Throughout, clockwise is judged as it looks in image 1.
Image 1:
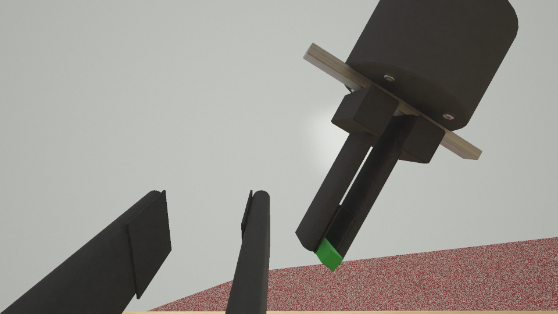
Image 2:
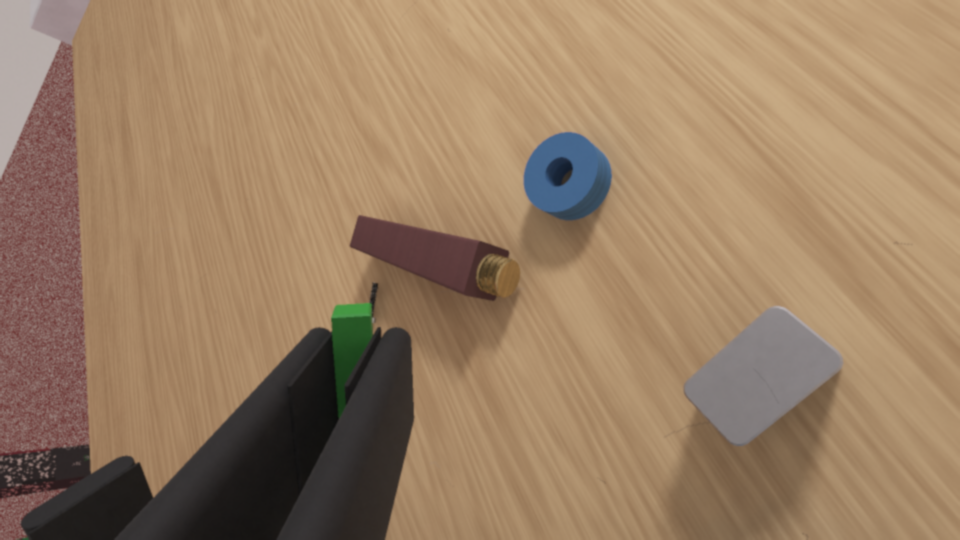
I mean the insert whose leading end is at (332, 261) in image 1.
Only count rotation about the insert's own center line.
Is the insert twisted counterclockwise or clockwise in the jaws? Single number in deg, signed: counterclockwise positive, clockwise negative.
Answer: -11

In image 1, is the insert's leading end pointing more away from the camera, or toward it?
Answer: Toward

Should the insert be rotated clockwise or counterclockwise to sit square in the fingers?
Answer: Counterclockwise
